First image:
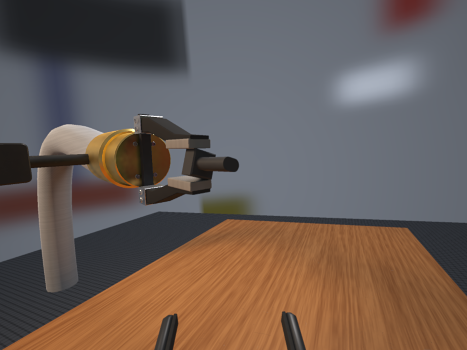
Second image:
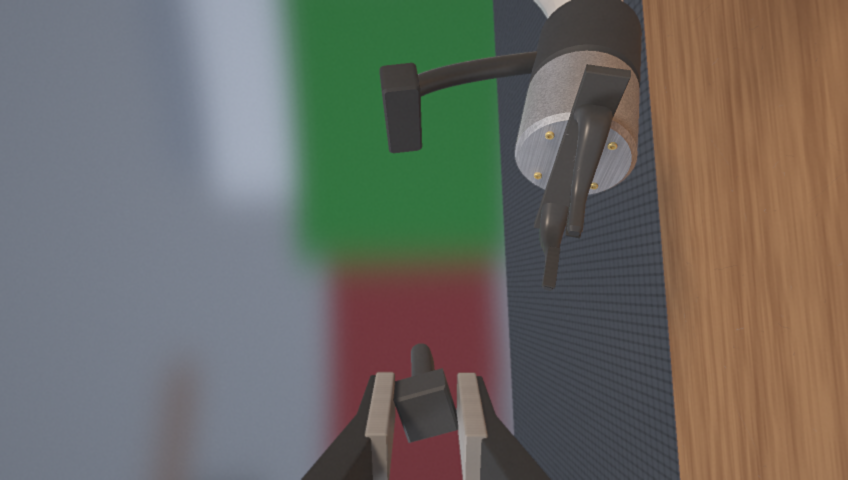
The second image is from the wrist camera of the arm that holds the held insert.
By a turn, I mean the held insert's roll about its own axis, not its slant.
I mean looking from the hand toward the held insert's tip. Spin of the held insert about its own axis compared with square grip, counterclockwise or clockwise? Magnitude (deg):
Counterclockwise, 16°
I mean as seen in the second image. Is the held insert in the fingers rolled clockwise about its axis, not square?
No
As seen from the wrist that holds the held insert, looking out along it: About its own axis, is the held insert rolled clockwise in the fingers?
No
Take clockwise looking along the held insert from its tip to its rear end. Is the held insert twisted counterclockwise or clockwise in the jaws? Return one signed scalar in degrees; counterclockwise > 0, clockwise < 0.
-16
